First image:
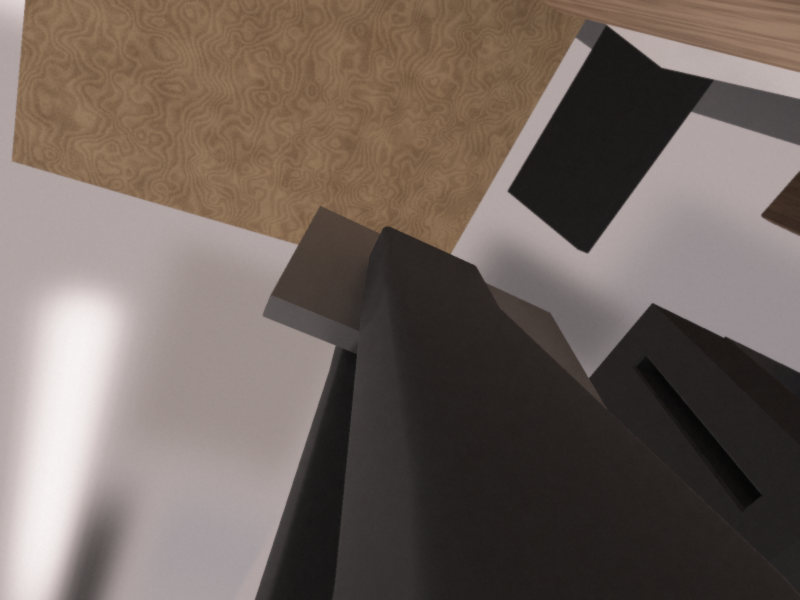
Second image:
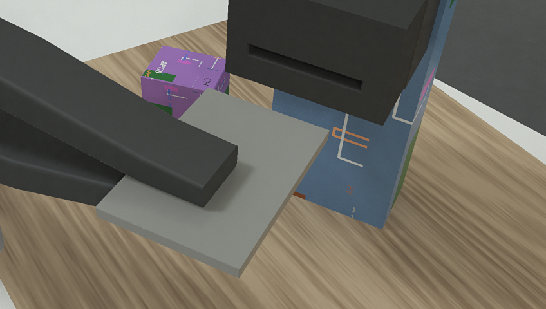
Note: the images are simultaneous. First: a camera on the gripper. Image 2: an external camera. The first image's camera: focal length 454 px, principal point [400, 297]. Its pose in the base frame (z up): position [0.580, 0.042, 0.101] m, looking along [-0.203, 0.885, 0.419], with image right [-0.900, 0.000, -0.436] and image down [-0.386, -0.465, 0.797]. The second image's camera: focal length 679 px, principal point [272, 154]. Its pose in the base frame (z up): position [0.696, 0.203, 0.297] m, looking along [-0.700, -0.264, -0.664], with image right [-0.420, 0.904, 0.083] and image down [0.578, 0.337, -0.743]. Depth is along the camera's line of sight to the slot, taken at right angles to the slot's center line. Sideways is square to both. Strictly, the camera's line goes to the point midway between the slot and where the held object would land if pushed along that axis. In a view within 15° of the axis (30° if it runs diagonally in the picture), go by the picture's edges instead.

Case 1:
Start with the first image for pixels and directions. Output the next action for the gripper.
It's lined up and straight, so push it straight in.
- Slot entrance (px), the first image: [684, 417]
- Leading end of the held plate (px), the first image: [575, 370]
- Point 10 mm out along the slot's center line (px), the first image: [653, 404]
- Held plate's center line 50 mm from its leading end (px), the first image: [387, 288]
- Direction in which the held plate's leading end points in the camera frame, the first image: [0.90, 0.39, 0.21]
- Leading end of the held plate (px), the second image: [267, 112]
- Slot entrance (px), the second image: [303, 67]
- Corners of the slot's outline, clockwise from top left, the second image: [248, 44], [361, 82], [359, 91], [247, 54]
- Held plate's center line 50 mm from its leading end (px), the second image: [199, 197]
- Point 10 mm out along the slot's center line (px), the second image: [293, 80]
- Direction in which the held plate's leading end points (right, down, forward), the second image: [0.42, -0.58, 0.69]
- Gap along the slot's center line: 33.9 mm
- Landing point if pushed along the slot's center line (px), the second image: [302, 67]
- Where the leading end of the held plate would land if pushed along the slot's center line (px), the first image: [684, 417]
